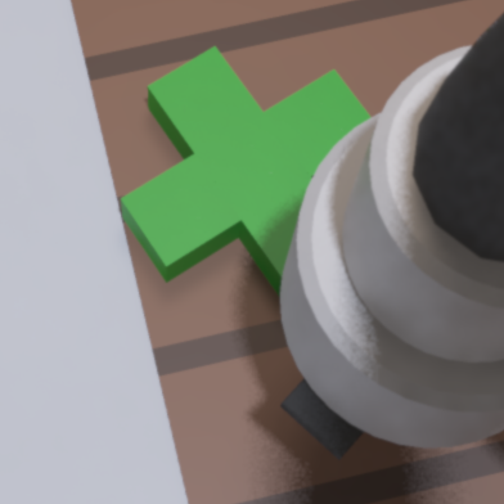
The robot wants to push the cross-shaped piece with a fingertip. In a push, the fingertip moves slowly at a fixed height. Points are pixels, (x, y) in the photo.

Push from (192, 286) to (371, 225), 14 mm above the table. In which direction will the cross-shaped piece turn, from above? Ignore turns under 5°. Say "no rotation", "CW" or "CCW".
CCW
